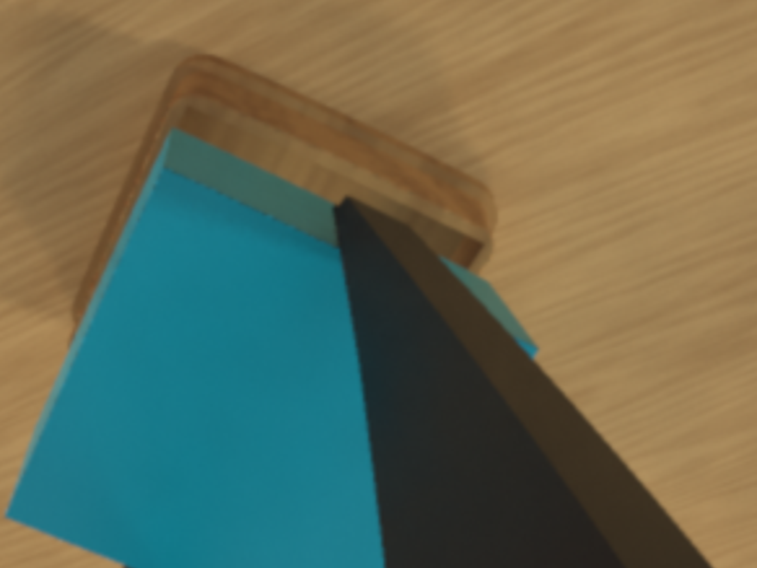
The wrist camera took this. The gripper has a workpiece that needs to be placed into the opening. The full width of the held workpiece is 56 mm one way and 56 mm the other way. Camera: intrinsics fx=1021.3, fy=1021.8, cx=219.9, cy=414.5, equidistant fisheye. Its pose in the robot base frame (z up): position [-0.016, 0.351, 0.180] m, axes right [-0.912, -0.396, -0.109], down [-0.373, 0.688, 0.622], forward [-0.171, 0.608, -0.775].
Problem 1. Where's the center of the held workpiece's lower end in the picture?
(256,354)
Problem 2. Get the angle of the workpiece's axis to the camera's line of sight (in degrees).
23 deg
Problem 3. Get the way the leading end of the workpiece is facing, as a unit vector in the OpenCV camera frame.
[-0.01, -0.44, 0.90]
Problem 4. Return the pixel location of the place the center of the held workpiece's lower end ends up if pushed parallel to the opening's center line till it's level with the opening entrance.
(266,282)
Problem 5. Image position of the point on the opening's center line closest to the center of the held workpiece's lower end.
(261,372)
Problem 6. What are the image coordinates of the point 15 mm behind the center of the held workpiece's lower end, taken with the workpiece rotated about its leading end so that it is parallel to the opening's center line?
(248,411)
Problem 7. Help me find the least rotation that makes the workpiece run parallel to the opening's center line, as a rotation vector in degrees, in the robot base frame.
[-14, 1, 0]
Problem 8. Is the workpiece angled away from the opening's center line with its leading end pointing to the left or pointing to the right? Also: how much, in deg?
Left, 5 deg
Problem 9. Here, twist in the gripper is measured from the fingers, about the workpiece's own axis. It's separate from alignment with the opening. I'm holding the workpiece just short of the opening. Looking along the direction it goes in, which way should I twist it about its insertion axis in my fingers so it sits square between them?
Clockwise
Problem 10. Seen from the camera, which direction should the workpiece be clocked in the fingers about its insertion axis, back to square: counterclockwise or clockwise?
clockwise
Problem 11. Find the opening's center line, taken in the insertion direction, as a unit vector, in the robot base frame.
[0.00, 0.00, -1.00]
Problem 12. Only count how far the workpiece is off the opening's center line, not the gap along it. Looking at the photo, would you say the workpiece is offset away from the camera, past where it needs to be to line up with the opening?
No
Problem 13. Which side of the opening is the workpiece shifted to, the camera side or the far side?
The camera side, 4 mm.
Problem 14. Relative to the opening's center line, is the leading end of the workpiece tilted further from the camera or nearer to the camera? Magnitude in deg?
Further, 13 deg
